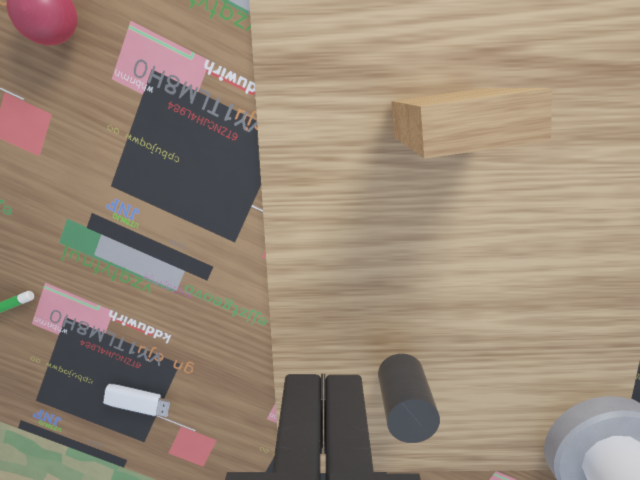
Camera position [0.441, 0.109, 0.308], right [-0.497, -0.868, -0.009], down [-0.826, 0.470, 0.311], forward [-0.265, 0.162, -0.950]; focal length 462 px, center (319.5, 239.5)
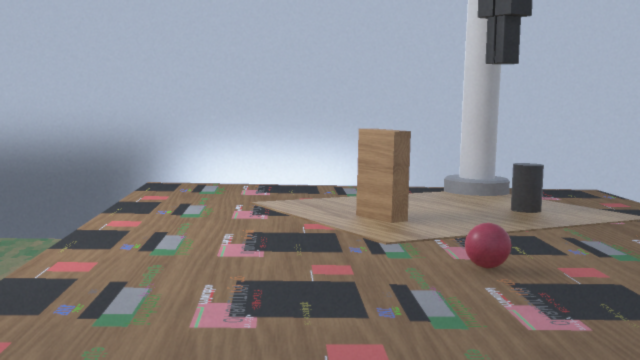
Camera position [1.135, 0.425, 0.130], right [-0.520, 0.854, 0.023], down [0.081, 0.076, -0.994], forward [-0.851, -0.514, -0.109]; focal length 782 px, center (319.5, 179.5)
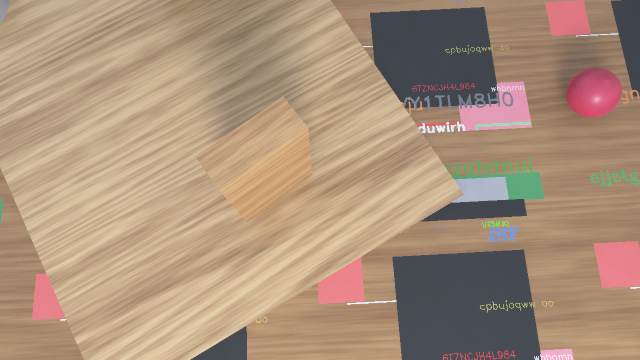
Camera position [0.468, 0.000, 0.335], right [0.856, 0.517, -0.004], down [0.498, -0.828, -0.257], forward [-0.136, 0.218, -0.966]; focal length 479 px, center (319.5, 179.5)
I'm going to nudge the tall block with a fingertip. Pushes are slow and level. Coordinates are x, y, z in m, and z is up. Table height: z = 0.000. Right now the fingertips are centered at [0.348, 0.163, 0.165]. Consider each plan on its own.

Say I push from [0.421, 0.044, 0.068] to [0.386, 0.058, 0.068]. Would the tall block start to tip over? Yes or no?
Yes

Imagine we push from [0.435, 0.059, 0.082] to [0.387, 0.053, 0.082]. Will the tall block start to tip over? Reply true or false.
true
